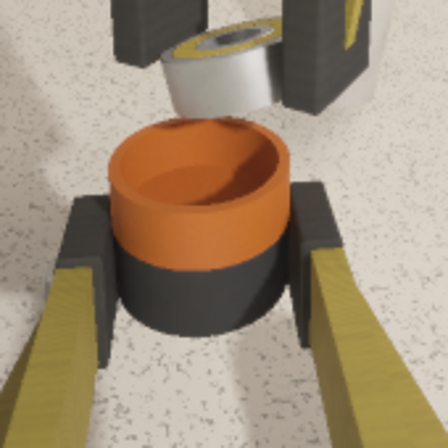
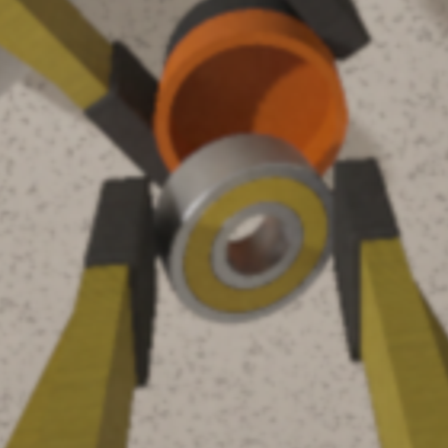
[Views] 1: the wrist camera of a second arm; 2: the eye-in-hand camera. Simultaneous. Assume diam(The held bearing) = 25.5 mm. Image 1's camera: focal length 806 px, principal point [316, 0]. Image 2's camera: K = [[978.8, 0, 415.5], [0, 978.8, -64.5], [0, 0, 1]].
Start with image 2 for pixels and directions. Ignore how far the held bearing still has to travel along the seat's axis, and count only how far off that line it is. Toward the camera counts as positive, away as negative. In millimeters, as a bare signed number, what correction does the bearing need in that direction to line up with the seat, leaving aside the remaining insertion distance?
10.0

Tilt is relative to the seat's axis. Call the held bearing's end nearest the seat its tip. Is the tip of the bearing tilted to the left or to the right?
The tip is tilted to the left.

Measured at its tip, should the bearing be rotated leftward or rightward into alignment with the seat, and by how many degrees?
Rightward, 18°

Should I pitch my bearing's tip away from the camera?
Yes.

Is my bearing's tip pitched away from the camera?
No.
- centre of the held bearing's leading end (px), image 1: [247, 89]
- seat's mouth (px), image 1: [200, 159]
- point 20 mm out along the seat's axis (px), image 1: [197, 49]
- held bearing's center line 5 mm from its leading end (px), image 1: [240, 62]
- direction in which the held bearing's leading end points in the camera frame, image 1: [0.22, 0.96, 0.17]
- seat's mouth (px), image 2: [253, 122]
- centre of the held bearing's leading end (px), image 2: [236, 211]
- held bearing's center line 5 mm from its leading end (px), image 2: [247, 229]
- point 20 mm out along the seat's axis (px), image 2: [257, 185]
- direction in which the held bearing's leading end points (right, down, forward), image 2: [-0.48, -0.28, 0.83]
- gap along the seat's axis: 9.1 mm
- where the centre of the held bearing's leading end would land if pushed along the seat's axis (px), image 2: [235, 181]
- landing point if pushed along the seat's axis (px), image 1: [247, 136]

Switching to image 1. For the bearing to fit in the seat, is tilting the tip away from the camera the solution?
Yes
